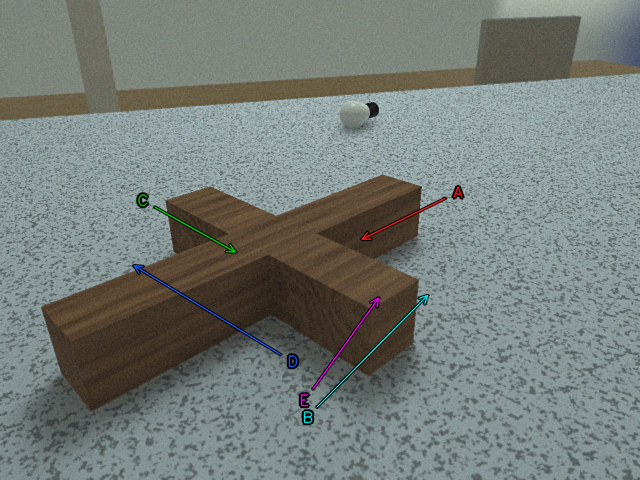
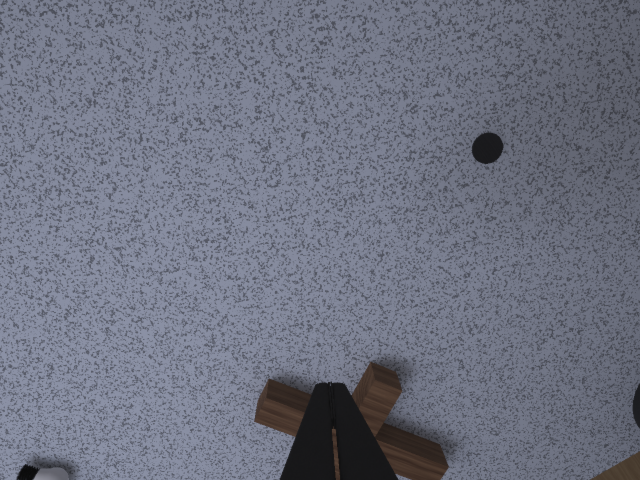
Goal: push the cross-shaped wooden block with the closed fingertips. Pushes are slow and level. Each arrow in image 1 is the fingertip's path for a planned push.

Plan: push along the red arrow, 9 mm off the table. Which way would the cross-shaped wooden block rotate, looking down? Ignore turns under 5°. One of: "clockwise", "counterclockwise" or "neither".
neither

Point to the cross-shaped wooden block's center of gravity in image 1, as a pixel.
(274, 262)
